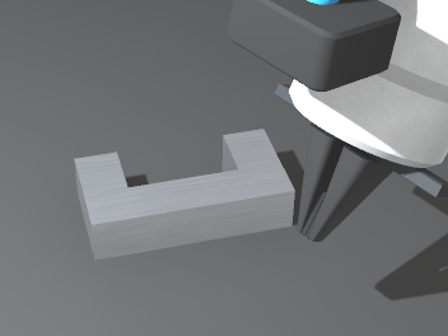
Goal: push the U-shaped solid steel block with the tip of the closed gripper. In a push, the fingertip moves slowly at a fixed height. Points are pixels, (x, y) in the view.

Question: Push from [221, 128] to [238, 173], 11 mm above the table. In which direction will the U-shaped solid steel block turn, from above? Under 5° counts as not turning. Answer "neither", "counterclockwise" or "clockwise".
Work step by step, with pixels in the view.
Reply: In the view, it goes mostly down.
The center of mass is at [184, 198].
The push's line passes right of the center of mass.
Pushing down, right of the center of mass, turns it clockwise.
Answer: clockwise
